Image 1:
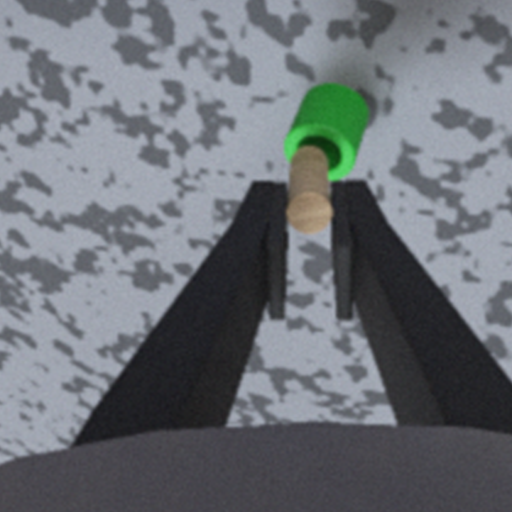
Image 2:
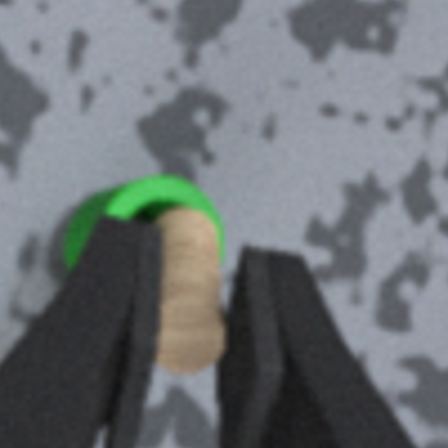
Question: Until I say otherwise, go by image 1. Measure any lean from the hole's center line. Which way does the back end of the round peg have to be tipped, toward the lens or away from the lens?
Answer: Away from the lens

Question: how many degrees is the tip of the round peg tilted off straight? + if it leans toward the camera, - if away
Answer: -28°

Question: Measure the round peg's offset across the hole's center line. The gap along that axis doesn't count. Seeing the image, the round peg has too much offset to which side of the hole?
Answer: The left

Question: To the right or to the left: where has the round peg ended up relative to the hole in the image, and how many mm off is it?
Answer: To the left, 1.3 mm

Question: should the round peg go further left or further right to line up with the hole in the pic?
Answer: further right

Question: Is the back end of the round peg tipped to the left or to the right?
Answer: right

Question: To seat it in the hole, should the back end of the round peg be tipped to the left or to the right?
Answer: left
